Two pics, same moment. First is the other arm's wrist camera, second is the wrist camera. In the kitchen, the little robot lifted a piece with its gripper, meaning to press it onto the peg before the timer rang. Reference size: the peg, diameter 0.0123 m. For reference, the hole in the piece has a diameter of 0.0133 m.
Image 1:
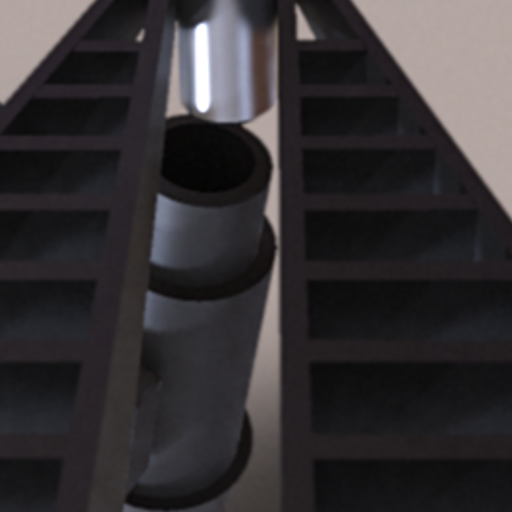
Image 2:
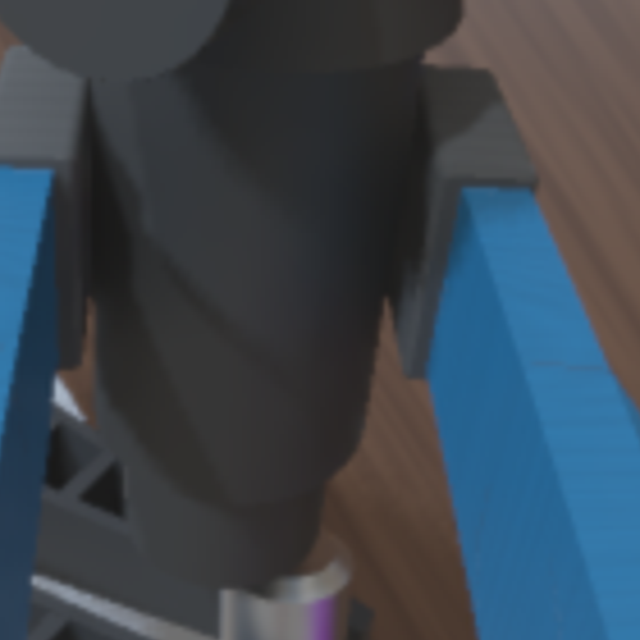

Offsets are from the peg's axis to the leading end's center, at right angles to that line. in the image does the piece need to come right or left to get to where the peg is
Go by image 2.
right
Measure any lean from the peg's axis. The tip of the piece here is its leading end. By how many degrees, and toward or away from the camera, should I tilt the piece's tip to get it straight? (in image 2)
10 degrees, toward the camera.
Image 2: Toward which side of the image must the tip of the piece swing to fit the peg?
Right
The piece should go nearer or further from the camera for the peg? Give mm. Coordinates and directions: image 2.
Further, 0.8 mm.
